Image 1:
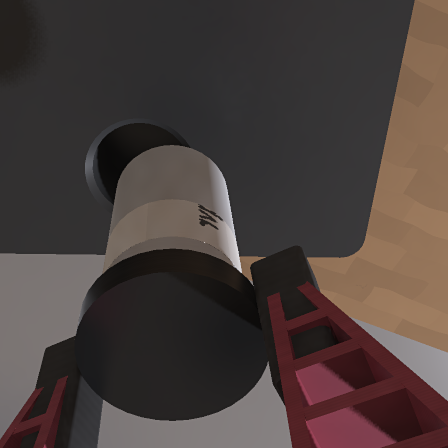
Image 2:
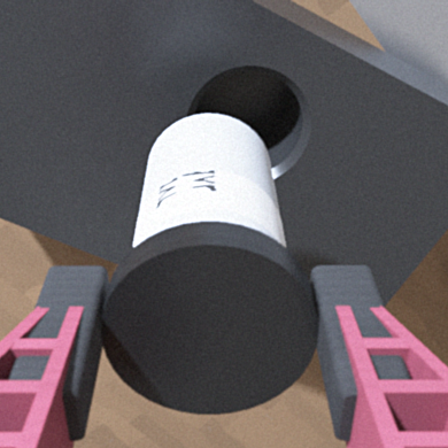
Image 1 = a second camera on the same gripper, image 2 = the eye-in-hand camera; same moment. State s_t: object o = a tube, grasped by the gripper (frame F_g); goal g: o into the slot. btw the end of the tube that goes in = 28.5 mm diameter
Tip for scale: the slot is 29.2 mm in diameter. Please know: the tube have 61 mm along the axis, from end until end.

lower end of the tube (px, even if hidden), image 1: (171, 196)
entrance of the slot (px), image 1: (141, 173)
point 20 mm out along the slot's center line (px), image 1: (136, 204)
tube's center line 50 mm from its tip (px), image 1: (172, 315)
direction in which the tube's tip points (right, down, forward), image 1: [-0.02, -0.57, 0.82]
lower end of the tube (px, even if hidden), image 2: (209, 171)
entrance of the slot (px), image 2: (248, 128)
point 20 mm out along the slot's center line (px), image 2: (254, 161)
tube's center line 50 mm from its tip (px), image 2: (209, 297)
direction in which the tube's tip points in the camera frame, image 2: [0.00, -0.56, 0.83]
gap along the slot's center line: 25.1 mm
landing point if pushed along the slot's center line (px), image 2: (207, 129)
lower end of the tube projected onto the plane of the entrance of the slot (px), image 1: (173, 157)
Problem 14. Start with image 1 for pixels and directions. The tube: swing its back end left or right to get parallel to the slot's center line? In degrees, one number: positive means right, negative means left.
-1
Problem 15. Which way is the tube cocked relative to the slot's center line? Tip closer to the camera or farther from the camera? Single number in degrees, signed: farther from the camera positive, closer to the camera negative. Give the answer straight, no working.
0
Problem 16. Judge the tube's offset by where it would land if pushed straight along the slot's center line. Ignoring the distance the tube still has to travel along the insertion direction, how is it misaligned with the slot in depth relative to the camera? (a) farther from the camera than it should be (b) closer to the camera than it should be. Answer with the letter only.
b
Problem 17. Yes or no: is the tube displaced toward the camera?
Yes
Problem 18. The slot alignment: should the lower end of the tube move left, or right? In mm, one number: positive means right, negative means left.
-9.0
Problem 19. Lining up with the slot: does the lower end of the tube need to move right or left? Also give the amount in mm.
left, 9.0 mm
